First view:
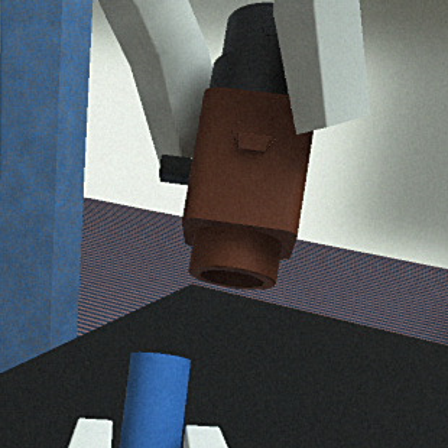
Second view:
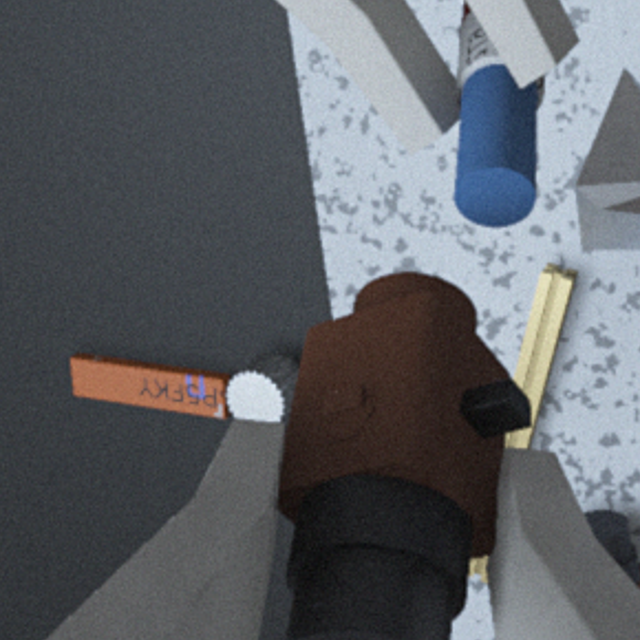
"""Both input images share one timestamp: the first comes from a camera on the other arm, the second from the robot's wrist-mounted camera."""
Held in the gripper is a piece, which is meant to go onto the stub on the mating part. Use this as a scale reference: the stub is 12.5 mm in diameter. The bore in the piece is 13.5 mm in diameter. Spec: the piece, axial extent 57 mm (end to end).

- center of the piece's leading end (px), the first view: [231, 278]
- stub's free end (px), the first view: [160, 357]
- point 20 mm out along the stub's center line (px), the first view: [172, 264]
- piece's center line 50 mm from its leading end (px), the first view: [267, 57]
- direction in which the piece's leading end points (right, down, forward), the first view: [-0.18, 0.98, -0.13]
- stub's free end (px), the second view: [494, 198]
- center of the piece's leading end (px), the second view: [415, 312]
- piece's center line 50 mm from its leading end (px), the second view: [371, 618]
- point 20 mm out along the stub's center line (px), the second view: [490, 293]
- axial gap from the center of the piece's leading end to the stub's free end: 18.3 mm
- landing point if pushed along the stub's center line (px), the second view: [424, 227]
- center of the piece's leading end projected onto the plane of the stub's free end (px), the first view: [221, 364]

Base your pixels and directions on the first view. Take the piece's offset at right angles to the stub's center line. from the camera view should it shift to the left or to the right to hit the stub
to the left

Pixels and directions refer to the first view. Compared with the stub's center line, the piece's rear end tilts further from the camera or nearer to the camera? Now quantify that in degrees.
further, 1 deg

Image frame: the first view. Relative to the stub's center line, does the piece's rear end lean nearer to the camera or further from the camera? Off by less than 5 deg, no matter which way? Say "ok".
ok

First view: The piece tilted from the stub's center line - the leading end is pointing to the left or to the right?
left

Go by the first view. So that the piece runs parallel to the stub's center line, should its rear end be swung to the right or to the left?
left

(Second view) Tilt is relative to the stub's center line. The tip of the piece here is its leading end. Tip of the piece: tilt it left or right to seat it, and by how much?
Left by 2°

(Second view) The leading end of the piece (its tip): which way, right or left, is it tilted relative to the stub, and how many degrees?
Right, 2°

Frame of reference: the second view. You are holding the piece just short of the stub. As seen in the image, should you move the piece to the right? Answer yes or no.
Yes

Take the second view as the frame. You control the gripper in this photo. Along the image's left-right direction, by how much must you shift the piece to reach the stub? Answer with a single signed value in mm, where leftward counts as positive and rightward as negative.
-10.6 mm
